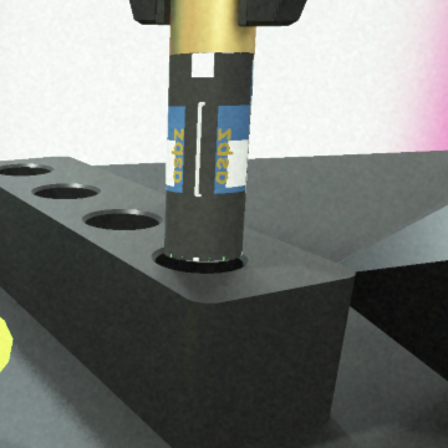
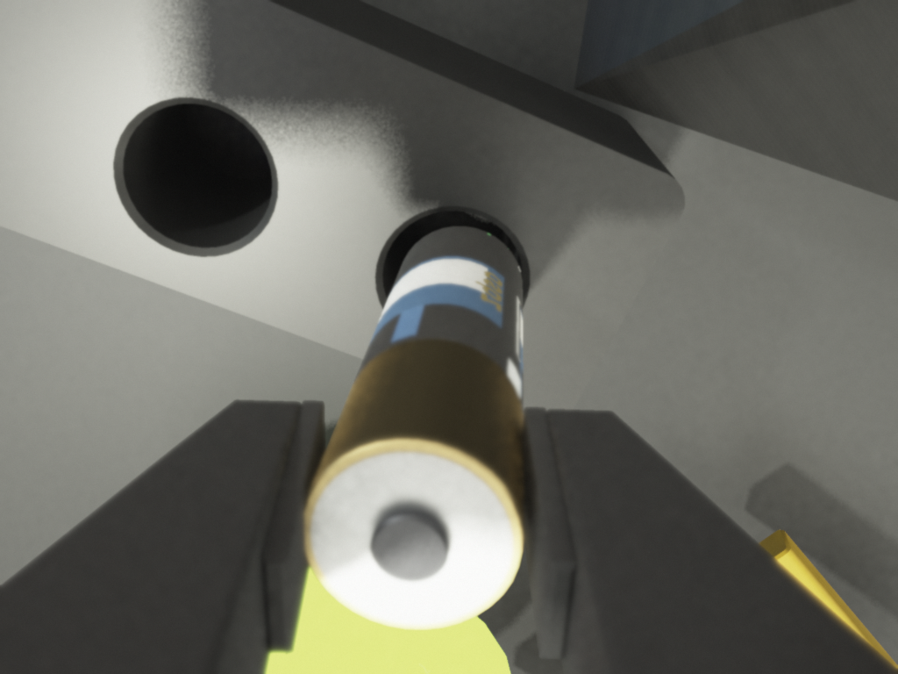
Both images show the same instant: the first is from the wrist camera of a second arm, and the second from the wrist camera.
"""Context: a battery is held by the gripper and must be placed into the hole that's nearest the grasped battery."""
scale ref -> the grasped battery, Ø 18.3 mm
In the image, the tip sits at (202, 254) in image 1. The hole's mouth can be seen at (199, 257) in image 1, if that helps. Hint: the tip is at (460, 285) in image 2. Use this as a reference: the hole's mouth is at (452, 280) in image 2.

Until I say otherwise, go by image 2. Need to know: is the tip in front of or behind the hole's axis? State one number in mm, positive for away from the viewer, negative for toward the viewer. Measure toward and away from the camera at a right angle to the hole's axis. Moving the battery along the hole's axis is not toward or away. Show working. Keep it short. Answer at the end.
Image 2: tip at (460, 285), hole at (452, 280)
Image 1: tip at (202, 254), hole at (199, 257)
Let g be the gap along the axis, d the offset away from image 2's camera, and s the offset to the right in image 2
s ≈ 1.1 mm
In image 2 it looks 0.8 mm out along the axis: 0.38 g + 0.92 d - 0.01 s = 0.8
In image 1 it looks 0.7 mm out along the axis: 0.95 g - 0.26 d - 0.15 s = 0.7
Solving: g = 1.0 mm, d = 0.5 mm
Answer: 0.5
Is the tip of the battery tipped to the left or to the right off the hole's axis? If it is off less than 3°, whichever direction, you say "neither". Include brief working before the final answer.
Tip at (460, 285)
50 mm back along its center line: (428, 451)
If it were straight, that would be at (470, 484)
The difference has a component of 40.5 px to the left
At about 10.28 px/mm, that's 40.5 / 10.28 = 3.9 mm
Its rear end leans asin(3.9 / 50) = 4° that way, so its tip points to the right
Answer: Right
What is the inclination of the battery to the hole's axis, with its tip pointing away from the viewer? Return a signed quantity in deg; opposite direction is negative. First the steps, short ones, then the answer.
If it were straight, the battery would be seen about 23° from end-on
It's seen about 19° from end-on
Its rear end leans 23 - 19 = 4° toward the viewer, so its tip points away from the viewer
Answer: 4
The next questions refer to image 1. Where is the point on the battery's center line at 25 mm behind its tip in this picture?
(207, 144)
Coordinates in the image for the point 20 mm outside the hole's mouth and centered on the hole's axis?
(205, 172)
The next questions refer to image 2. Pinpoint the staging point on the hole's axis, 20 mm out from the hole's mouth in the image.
(454, 340)
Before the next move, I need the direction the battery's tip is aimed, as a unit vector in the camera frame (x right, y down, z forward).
[0.07, -0.37, 0.93]
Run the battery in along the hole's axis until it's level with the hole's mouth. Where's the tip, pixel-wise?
(460, 283)
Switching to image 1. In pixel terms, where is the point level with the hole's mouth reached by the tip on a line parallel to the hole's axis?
(202, 259)
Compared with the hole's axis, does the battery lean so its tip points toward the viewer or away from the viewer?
Toward
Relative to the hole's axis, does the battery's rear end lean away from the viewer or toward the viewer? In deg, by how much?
6° away
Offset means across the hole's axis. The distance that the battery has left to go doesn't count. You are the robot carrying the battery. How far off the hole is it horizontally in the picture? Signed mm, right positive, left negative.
+0.8 mm
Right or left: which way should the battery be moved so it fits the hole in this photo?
left
